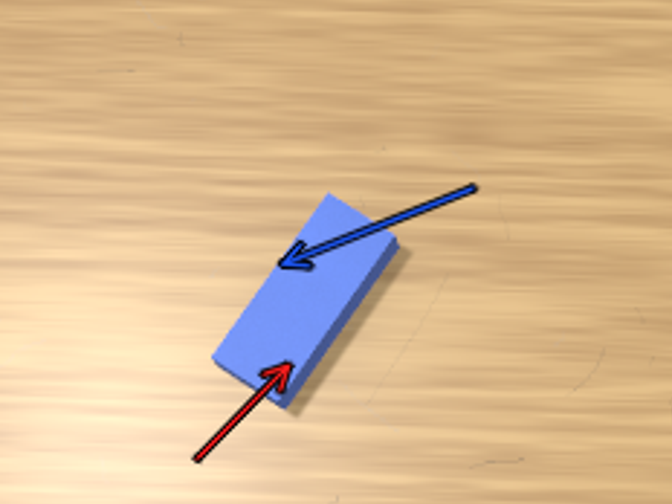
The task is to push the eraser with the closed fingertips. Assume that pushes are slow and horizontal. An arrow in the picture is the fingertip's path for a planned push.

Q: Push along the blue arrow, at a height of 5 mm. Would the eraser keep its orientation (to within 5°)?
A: No.

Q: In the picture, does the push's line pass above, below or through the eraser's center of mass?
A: Above it

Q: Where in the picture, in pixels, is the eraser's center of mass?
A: [306, 301]

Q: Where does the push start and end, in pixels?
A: From [472, 188] to [283, 263]
